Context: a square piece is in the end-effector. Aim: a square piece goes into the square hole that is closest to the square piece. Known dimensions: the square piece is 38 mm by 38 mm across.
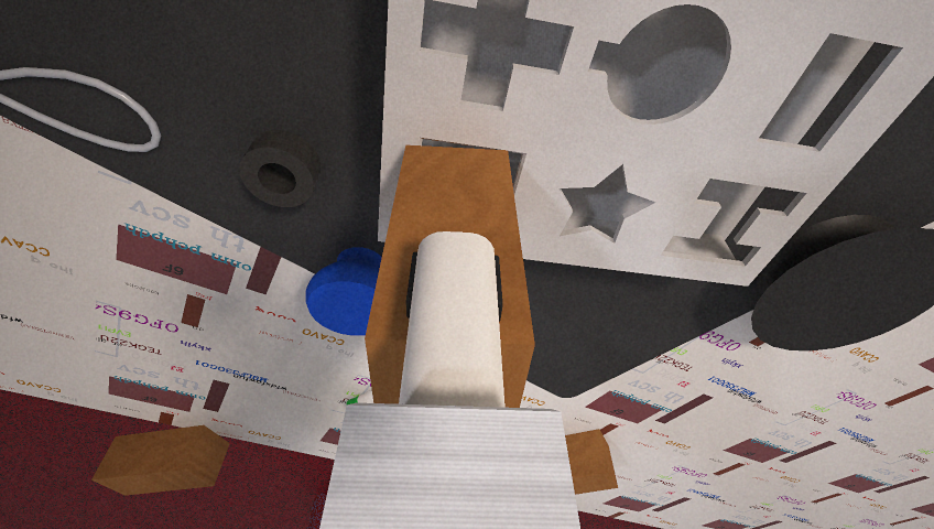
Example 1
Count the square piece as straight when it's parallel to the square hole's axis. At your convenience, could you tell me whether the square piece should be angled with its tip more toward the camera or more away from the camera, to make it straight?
Toward
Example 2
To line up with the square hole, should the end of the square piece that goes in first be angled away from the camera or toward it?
toward
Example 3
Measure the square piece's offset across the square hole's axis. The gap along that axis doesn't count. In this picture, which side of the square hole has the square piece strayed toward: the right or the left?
It has strayed toward the left.
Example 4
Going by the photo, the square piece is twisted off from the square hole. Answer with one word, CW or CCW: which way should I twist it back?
CW
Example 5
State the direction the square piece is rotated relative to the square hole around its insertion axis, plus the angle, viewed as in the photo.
counterclockwise, 6°
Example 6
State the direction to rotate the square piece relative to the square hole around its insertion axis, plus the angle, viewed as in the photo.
clockwise, 6°
